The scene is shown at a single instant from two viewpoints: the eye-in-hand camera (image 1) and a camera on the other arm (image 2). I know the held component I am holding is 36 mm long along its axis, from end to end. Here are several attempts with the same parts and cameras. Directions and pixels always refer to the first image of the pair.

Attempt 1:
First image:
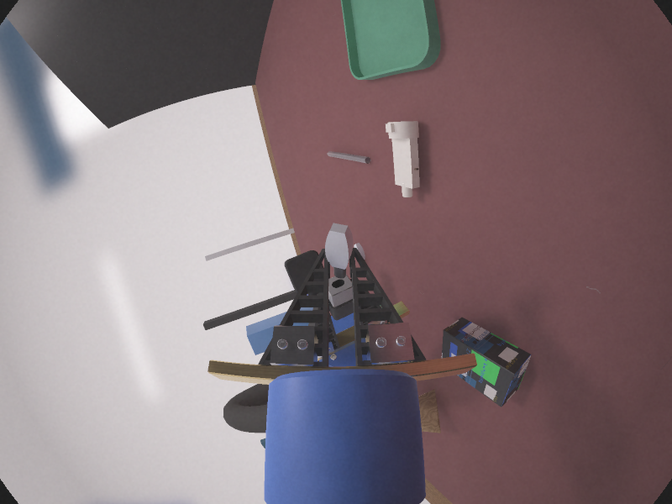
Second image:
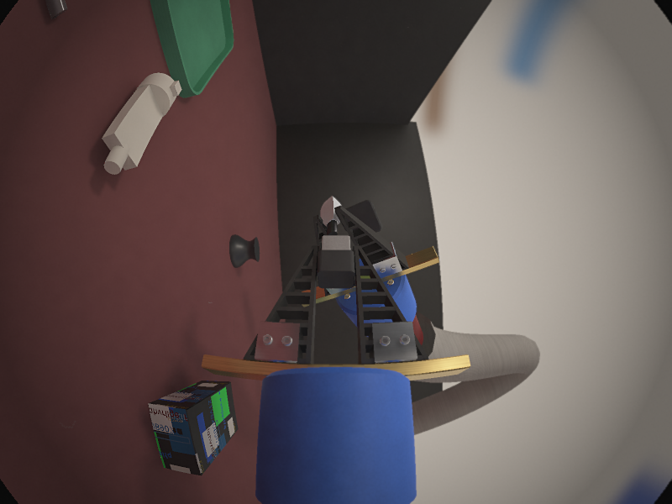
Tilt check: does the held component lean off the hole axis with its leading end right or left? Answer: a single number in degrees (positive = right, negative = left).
-4

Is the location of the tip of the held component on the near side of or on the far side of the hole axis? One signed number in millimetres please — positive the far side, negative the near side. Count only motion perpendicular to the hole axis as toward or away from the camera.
+0.6

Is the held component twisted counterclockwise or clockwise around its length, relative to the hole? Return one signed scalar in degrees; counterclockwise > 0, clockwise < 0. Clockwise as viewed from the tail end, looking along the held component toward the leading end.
-43

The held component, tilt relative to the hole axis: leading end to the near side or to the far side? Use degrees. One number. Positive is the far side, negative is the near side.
+7

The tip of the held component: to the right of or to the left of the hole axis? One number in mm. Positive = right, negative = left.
+1.9

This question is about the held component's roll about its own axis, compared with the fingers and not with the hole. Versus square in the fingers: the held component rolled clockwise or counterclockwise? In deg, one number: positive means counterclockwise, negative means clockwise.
-18

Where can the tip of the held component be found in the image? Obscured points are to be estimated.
(340, 275)

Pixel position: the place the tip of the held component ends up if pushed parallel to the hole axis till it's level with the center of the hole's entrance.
(341, 282)

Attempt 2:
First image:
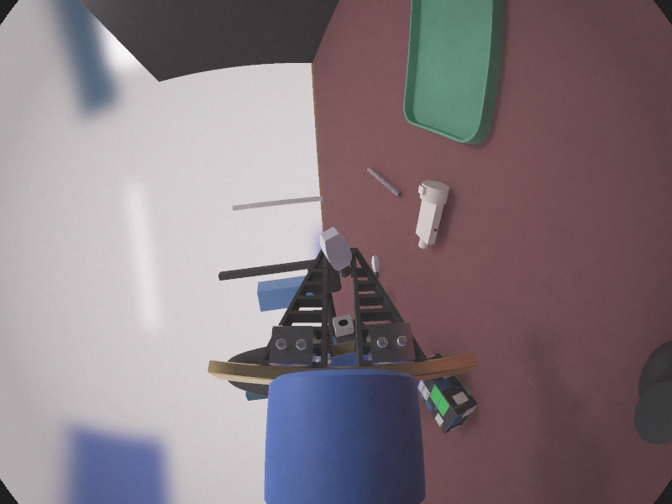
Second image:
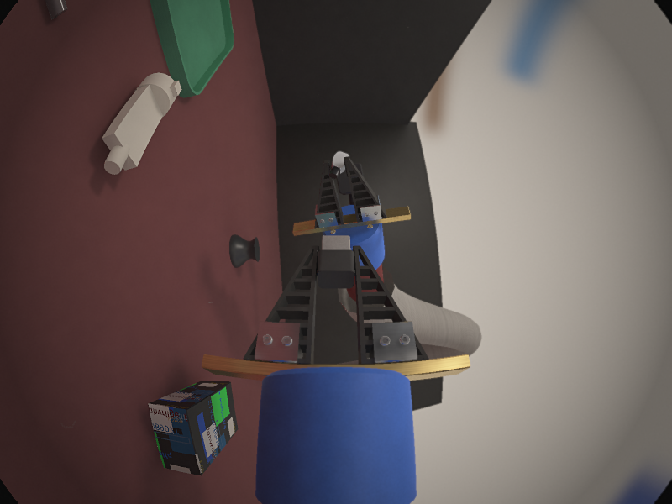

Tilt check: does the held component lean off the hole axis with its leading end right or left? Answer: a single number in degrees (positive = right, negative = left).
+12

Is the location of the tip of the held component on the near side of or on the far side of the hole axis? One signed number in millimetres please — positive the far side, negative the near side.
+0.6

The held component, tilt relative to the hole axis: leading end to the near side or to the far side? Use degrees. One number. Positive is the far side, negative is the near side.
+6

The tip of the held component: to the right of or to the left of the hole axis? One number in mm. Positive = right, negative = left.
+1.9

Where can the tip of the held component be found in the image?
(346, 273)

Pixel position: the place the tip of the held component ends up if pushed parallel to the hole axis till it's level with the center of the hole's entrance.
(345, 321)
